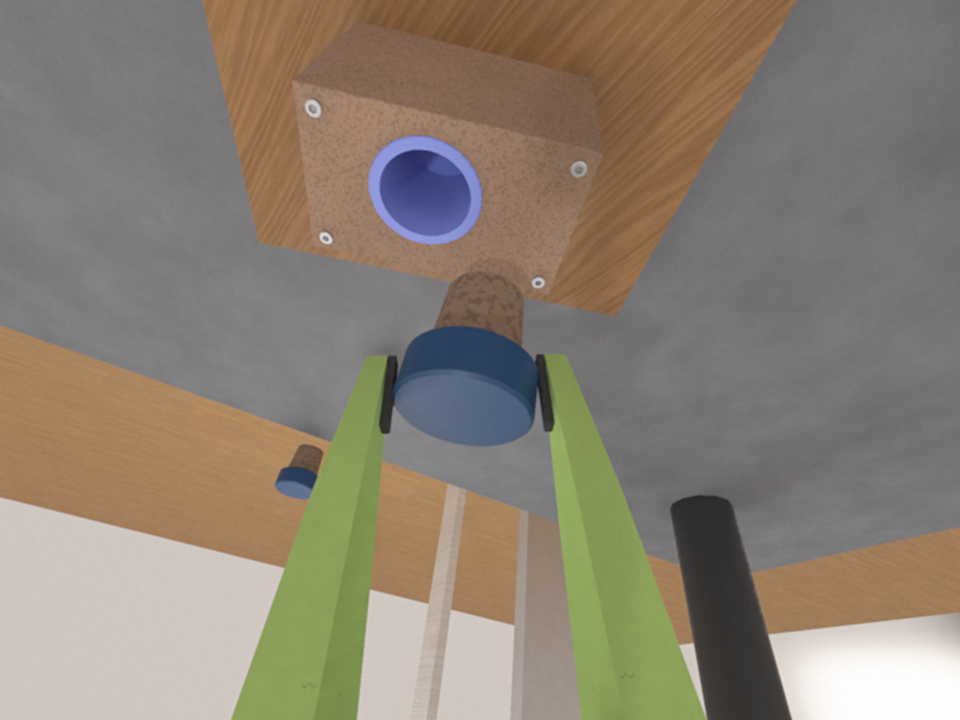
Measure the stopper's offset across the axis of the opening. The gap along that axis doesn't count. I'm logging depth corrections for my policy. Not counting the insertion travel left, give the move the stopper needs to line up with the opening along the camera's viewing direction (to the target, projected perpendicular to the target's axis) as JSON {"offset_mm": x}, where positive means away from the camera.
{"offset_mm": -21.3}

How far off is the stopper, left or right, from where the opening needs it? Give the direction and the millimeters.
26.3 mm right

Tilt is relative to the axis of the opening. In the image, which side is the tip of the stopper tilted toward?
Right

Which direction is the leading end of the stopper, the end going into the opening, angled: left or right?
right

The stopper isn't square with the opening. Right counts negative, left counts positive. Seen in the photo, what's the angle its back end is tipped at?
2°

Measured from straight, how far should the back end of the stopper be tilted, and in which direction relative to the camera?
5°, toward the camera

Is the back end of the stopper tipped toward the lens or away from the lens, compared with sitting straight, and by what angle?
Away from the lens, 5°
